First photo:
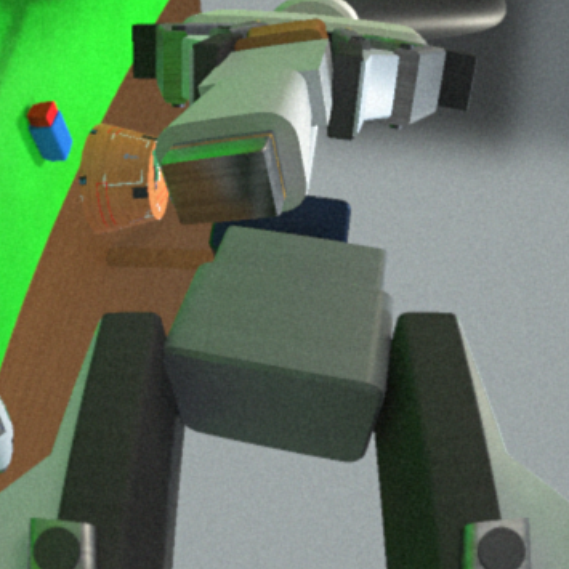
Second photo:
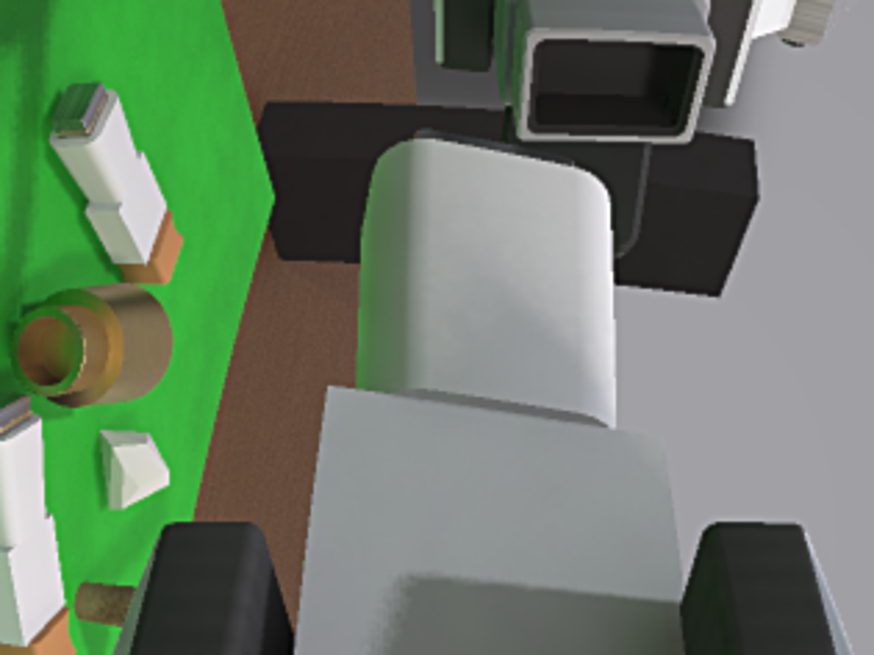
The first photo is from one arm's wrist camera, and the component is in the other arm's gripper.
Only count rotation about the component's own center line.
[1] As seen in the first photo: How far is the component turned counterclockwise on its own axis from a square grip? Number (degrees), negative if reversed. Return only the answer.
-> 13
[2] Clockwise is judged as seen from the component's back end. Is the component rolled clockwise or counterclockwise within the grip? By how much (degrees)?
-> 13° clockwise
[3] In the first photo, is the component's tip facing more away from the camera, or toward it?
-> Toward
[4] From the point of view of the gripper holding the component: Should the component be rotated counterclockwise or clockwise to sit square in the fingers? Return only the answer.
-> Counterclockwise
